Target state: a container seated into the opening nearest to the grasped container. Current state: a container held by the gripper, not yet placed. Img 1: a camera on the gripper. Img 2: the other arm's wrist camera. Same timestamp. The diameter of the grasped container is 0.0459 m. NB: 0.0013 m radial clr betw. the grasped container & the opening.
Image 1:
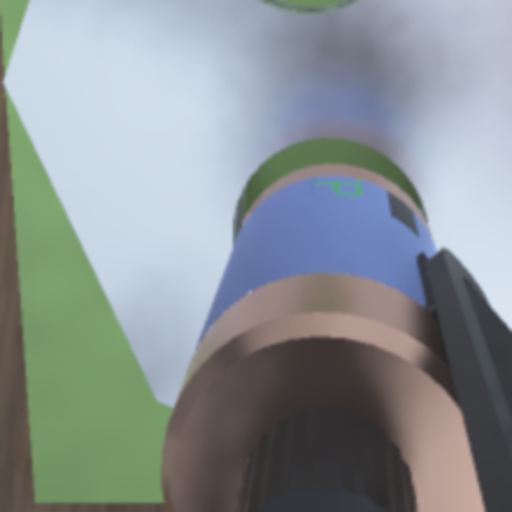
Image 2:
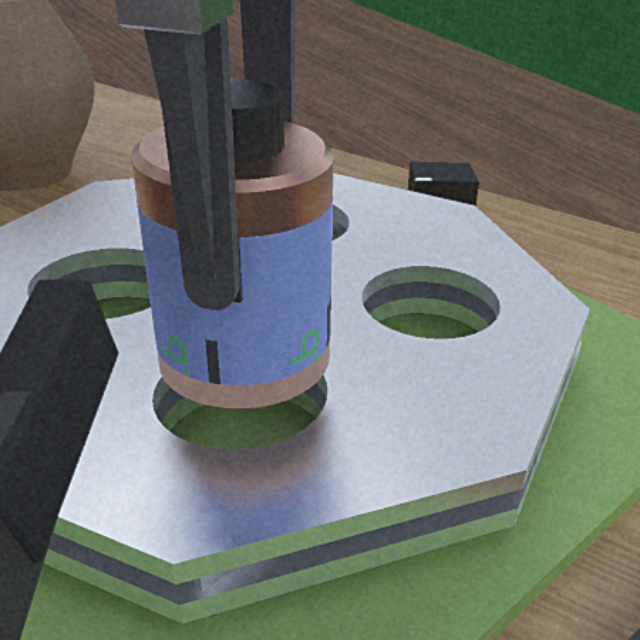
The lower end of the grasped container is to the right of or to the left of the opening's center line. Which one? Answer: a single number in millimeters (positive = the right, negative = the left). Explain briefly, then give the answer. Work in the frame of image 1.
Leading end at (335, 260), opening at (329, 236)
Gap along the axis ≈ 10.4 mm
Pushed straight in, it lands at (335, 239)
Its miss has a component of 6.1 px to the right
Scale that way ≈ 4.09 px/mm
Offset = 6.1 / 4.09 = 1.5 mm
Answer: 1.5
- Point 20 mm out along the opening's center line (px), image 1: (327, 278)
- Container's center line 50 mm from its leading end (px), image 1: (329, 425)
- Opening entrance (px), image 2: (242, 391)
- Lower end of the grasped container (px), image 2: (246, 360)
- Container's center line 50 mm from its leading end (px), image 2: (237, 192)
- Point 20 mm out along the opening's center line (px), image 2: (238, 332)
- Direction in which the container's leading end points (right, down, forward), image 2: [-0.07, 0.83, 0.55]
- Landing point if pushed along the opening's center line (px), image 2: (248, 390)
